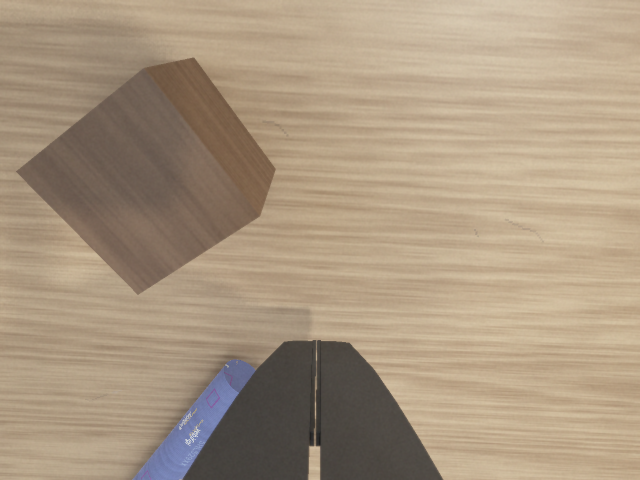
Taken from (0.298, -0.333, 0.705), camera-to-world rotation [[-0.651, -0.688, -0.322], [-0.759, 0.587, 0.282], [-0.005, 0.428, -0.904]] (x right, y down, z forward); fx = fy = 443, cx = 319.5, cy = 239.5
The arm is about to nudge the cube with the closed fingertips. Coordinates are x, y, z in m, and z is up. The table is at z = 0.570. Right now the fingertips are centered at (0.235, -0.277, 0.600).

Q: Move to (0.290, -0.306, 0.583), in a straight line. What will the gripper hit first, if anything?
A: The cube

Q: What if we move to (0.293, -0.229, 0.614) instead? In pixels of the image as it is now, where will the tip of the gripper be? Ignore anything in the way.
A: (26, 340)

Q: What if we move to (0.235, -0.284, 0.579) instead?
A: (333, 293)

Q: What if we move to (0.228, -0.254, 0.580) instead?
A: (281, 354)

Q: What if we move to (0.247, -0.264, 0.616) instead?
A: (245, 382)

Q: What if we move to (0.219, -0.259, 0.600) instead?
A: (305, 404)
